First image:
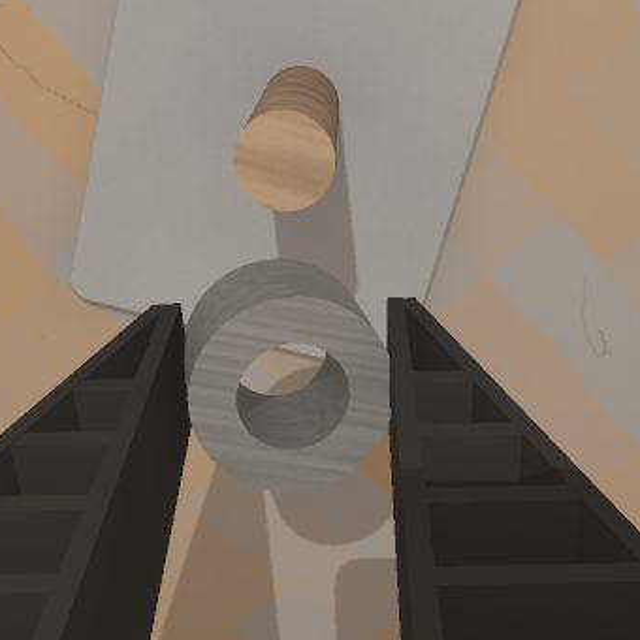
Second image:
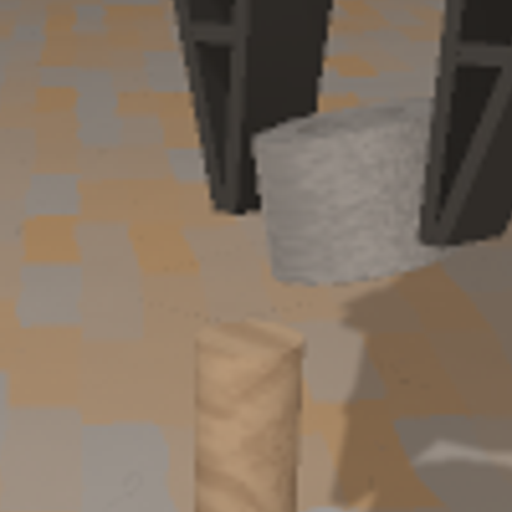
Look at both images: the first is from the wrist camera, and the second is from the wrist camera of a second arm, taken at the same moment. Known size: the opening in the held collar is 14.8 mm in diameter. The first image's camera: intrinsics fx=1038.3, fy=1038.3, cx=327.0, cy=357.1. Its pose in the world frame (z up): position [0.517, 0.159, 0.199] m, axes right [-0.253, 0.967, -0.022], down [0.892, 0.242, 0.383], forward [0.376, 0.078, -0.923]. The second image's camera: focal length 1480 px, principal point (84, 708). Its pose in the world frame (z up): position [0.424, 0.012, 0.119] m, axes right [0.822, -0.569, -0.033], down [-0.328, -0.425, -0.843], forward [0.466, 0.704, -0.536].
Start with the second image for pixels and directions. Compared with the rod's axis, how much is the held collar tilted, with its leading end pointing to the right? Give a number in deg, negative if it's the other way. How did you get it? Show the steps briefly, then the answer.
Leading end at (367, 259)
10 mm back along its center line: (359, 186)
If it were straight, that would be at (372, 186)
The difference has a component of 12.9 px to the left
At about 7.36 px/mm, that's 12.9 / 7.36 = 1.8 mm
Its back end leans asin(1.8 / 10) = 10° that way, so its leading end points to the right
So: 10
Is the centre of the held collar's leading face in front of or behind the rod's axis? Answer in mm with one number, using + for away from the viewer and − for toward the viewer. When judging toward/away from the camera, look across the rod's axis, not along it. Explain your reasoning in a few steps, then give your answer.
The second image: leading end at (367, 259), rod at (249, 338)
The first image: leading end at (276, 348), rod at (284, 161)
Let g be the gap along the axis, d the offset away from the second image's camera, and s the offset to the right in the second image
s ≈ 15.3 mm
In the second image it looks 10.9 mm out along the axis: 0.95 g + 0.32 d - 0.01 s = 10.9
In the first image it looks 6.3 mm across the axis (right is positive): 0.76 d - 0.65 s = 6.3
Solving: g = 4.4 mm, d = 21.4 mm
So: 21.4
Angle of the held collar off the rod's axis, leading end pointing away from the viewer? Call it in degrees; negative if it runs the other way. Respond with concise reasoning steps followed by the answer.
If it were straight, the held collar would be seen about 74° from end-on
It's seen about 78° from end-on
Its back end leans 78 - 74 = 4° away from the viewer, so its leading end points toward the viewer
So: -4
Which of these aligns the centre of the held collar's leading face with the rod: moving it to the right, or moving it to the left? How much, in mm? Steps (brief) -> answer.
Leading end at (367, 259), rod at (249, 338)
Gap along the axis ≈ 4.5 mm
Pushed straight on, it lands at (364, 290)
Its miss has a component of 112.6 px to the right
Scale that way ≈ 7.34 px/mm
Offset = 112.6 / 7.34 = 15.3 mm
So: 15.3 mm left
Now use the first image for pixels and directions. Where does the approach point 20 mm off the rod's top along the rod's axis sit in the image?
(274, 195)
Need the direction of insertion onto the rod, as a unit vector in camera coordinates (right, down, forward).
[0.02, -0.38, 0.92]
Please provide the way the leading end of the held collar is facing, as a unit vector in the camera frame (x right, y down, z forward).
[-0.16, -0.34, 0.92]
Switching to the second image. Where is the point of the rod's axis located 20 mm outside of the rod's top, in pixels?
(254, 181)
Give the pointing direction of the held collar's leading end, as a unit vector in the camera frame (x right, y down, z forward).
[0.20, 0.87, 0.45]
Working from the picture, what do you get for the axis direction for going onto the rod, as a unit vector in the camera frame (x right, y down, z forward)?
[0.03, 0.84, 0.54]
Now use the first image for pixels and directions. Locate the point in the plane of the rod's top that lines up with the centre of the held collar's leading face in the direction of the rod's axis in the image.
(278, 337)
